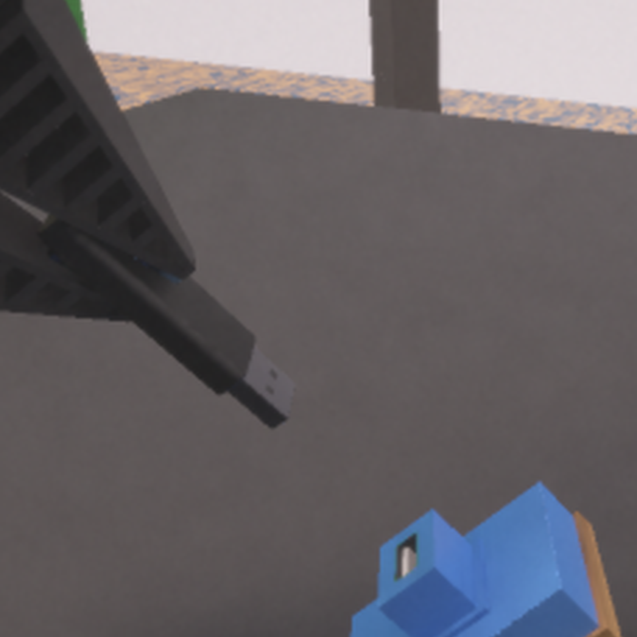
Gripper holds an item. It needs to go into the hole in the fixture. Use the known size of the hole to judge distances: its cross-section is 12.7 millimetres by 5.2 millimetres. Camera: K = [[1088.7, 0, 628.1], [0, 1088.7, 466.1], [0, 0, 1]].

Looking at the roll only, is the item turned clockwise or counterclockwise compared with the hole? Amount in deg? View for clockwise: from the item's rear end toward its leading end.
7 degrees clockwise

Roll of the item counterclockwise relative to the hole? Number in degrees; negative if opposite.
-7

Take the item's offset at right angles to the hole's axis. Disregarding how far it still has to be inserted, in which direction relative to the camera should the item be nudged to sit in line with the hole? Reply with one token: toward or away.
toward

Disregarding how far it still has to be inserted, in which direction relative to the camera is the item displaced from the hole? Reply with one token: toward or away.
away

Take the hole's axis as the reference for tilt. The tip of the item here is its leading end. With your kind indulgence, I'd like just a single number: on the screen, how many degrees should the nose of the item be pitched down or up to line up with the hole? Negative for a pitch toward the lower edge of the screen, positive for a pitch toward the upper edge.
-2°

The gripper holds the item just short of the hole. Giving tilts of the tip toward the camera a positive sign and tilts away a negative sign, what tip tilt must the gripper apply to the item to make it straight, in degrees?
+6°

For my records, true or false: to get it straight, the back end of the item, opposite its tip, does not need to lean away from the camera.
False

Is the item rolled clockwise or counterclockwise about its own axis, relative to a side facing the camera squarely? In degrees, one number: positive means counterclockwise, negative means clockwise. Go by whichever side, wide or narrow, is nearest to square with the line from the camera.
-30

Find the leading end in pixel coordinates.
[284, 406]

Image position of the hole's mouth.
[406, 556]

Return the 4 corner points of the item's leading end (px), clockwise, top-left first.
[279, 395], [296, 383], [289, 419], [271, 430]

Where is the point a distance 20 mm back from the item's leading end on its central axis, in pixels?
[205, 337]

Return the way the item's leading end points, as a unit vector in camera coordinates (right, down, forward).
[0.54, 0.61, 0.58]

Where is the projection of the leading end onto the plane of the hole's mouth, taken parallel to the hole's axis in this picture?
[408, 525]

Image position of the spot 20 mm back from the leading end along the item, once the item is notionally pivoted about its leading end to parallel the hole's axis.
[206, 333]
